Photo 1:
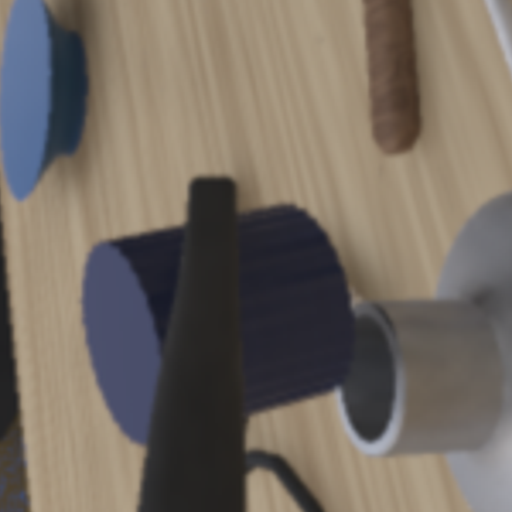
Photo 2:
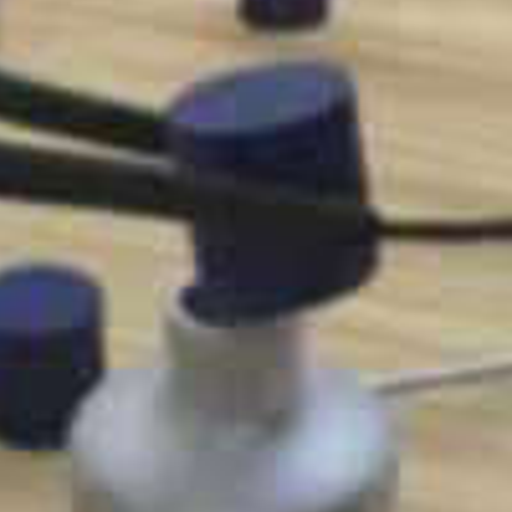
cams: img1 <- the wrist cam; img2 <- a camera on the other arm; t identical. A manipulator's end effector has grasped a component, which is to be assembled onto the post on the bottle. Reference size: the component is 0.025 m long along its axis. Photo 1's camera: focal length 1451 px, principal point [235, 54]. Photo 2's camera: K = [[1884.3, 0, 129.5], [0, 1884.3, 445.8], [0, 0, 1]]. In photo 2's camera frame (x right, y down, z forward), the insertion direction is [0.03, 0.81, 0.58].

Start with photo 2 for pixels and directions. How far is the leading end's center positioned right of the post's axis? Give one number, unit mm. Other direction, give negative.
7
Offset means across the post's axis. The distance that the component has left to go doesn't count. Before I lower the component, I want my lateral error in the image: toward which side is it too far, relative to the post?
The right.
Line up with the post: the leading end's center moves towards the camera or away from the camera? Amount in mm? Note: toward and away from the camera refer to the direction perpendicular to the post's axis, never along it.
Away, 7 mm
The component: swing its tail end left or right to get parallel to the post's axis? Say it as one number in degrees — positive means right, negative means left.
10
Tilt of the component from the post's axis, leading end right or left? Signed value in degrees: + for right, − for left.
10
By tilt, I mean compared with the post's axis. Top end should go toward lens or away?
toward
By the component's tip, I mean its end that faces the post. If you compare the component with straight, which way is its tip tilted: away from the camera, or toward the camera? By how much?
Toward the camera, 6 degrees
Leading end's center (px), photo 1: [303, 297]
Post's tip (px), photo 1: [366, 378]
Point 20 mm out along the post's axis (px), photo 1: [218, 384]
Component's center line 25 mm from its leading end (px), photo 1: [121, 342]
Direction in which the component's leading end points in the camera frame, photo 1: [0.88, -0.14, 0.45]
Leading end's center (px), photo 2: [289, 274]
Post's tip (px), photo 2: [234, 299]
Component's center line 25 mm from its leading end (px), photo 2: [258, 97]
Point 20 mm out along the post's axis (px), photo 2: [235, 170]
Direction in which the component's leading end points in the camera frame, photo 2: [0.20, 0.85, 0.48]
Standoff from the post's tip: 8 mm
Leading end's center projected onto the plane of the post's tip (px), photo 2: [288, 327]
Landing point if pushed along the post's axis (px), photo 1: [362, 296]
